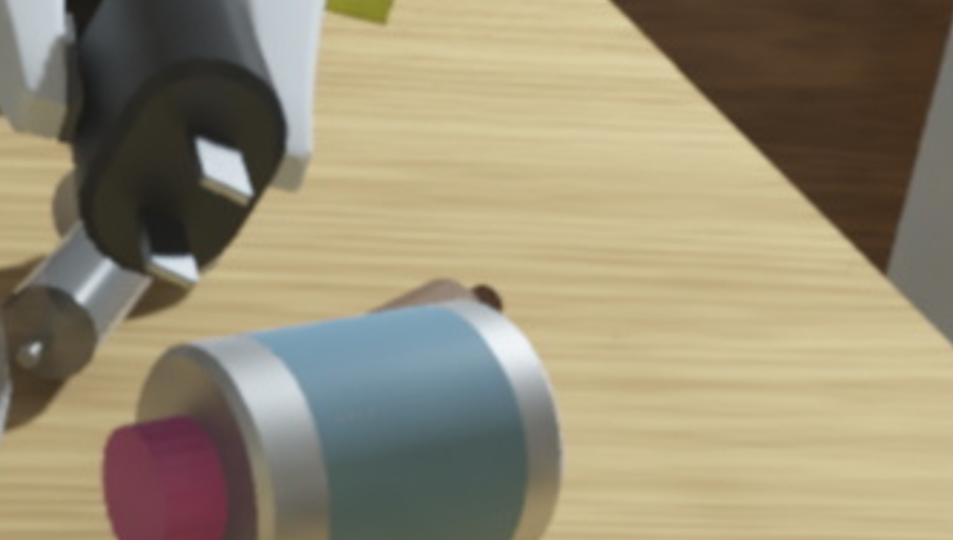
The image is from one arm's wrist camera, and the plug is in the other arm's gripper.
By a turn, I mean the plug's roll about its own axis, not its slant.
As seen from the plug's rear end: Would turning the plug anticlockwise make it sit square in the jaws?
no
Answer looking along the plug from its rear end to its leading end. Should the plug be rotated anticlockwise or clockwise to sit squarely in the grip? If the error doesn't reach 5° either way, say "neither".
clockwise
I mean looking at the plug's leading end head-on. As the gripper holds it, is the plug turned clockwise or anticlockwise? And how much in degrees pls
13.8° clockwise
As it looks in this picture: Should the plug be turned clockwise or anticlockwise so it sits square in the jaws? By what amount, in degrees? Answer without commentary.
13.8° anticlockwise
